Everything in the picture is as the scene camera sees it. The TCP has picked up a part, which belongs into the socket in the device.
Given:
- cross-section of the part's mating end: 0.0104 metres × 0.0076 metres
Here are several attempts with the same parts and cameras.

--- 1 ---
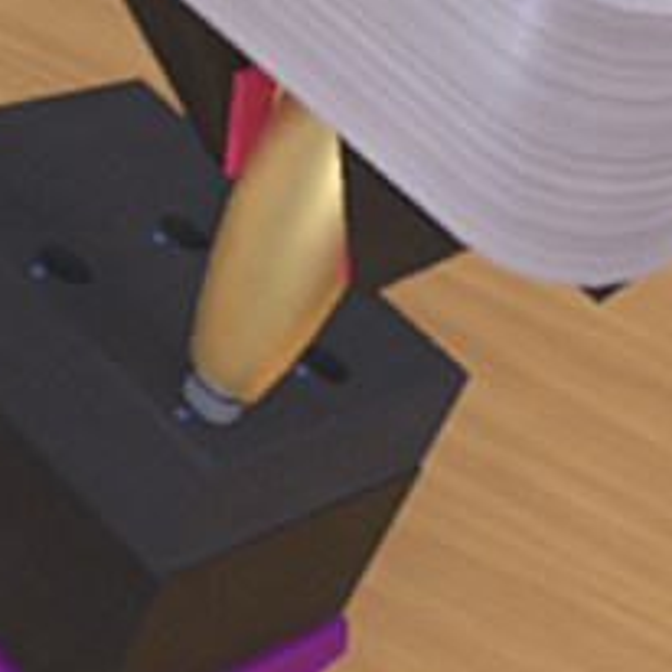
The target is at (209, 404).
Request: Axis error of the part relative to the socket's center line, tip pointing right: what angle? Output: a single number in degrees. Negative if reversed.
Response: 0

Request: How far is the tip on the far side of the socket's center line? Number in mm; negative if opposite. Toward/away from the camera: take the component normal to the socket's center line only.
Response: 0

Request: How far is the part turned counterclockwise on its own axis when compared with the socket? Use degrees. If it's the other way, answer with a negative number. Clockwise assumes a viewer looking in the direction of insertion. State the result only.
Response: 0
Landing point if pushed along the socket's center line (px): (209, 404)

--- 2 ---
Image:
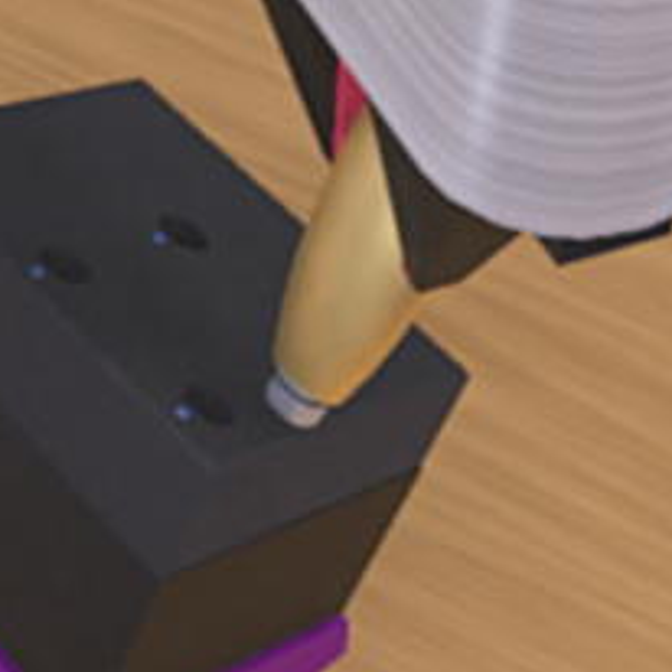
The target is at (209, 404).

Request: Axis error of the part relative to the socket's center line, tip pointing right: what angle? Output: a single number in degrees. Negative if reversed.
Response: 0

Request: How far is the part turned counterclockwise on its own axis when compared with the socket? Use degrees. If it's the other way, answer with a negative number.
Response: 1
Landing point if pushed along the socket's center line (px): (278, 434)

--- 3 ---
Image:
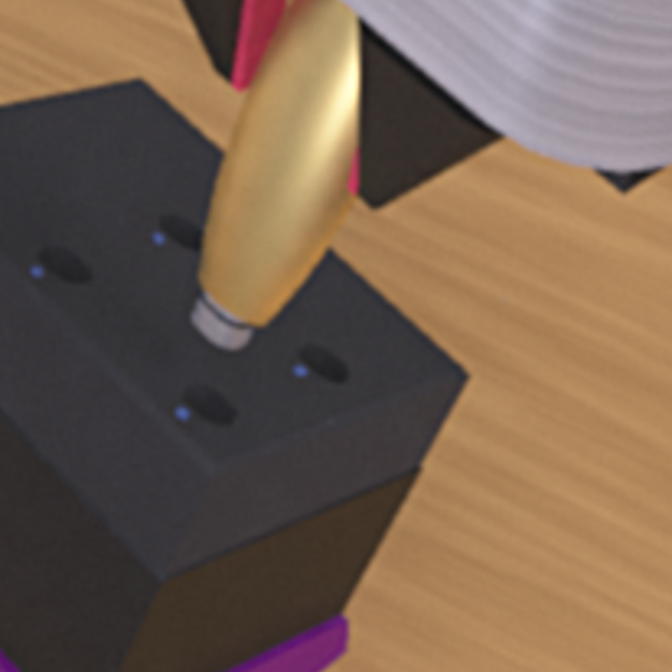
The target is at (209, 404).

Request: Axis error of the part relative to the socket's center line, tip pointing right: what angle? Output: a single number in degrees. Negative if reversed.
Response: 1

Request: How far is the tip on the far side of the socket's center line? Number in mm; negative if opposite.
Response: 3

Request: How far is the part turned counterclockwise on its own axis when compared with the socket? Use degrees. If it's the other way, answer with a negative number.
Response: 0
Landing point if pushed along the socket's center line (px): (192, 386)

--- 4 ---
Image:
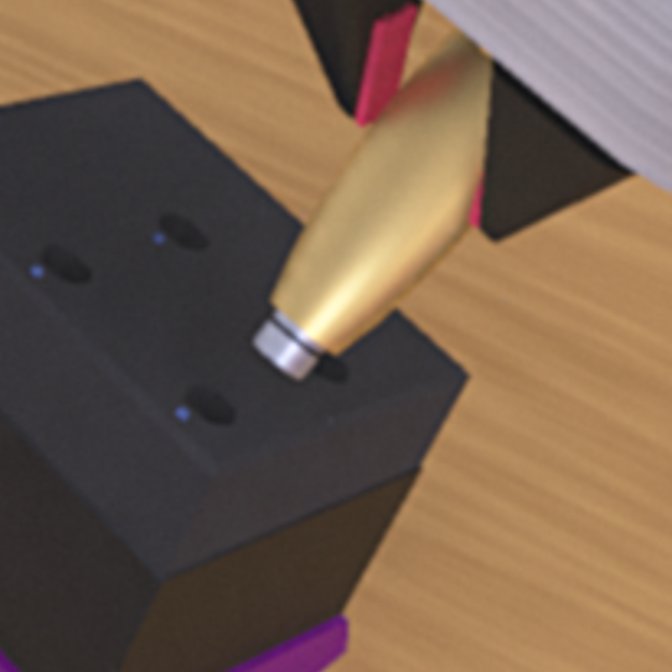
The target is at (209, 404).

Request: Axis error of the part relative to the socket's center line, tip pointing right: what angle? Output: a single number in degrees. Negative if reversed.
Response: -12

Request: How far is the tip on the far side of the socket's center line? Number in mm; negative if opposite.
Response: -1

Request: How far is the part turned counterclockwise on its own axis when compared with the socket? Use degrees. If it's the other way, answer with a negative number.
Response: -1
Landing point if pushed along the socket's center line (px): (244, 424)

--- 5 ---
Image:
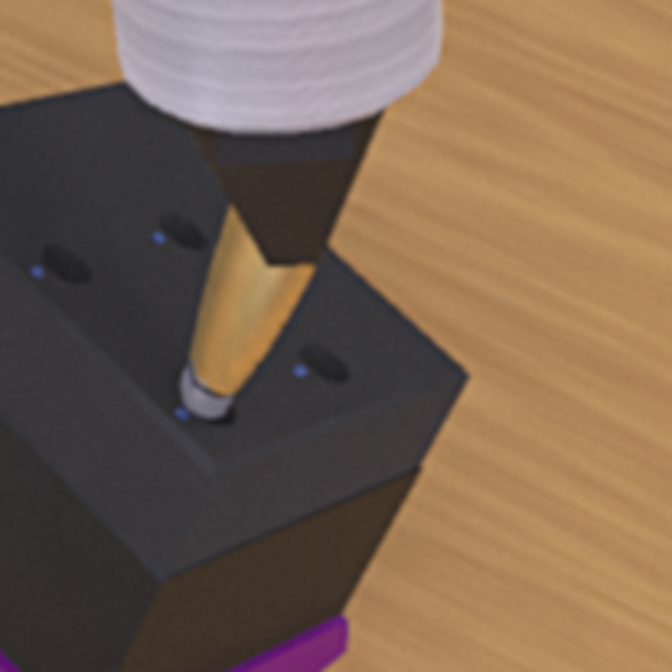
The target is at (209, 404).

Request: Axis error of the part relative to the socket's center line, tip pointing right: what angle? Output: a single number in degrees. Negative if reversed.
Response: 2

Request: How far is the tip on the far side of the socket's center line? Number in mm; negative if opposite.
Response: -2

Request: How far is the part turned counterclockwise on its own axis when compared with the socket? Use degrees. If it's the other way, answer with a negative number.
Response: -37
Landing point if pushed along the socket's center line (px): (197, 407)

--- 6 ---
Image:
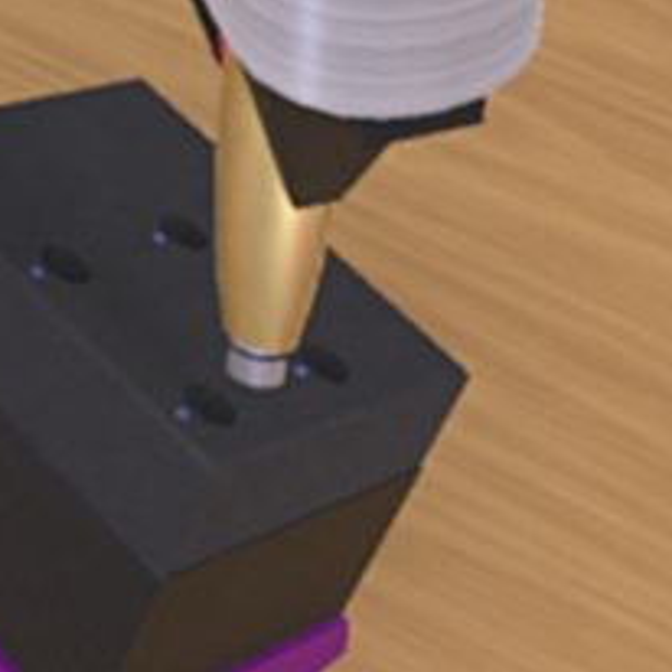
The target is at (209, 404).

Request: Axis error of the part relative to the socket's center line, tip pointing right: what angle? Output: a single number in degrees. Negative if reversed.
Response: 19

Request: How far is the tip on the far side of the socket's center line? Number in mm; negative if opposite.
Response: -3

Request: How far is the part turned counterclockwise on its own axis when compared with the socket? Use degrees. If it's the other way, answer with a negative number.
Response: -8
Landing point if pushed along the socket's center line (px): (230, 425)

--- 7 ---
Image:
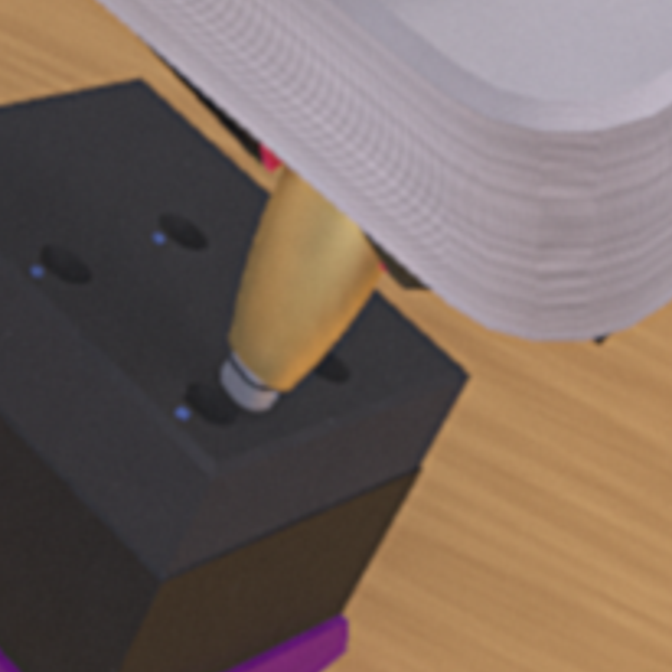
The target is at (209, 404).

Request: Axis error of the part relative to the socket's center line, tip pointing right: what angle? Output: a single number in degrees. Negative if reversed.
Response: -1

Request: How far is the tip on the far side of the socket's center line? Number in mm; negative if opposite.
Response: 2

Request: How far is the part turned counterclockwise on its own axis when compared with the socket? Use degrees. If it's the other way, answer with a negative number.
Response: -8
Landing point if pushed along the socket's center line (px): (237, 408)

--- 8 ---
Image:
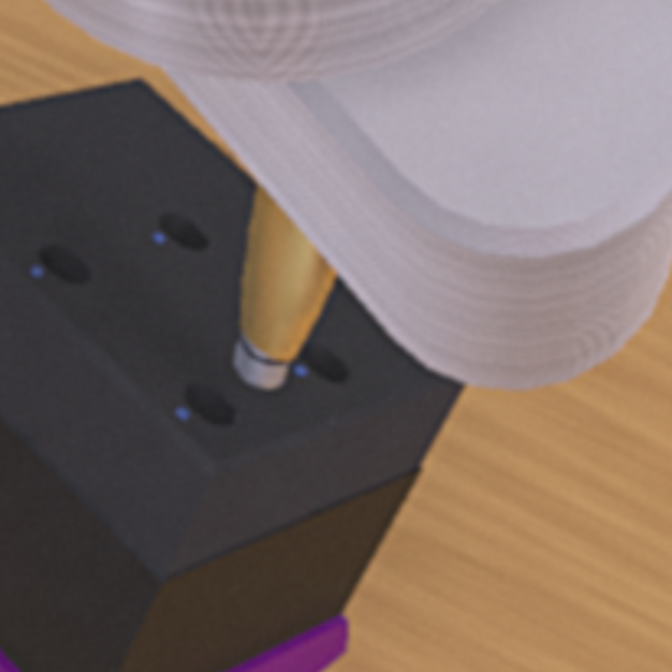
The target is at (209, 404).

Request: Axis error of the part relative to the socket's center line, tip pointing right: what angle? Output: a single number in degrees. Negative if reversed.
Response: 9

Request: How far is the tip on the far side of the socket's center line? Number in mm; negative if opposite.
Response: 2

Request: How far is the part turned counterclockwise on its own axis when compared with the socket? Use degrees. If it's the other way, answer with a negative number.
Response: -28
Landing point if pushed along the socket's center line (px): (239, 409)
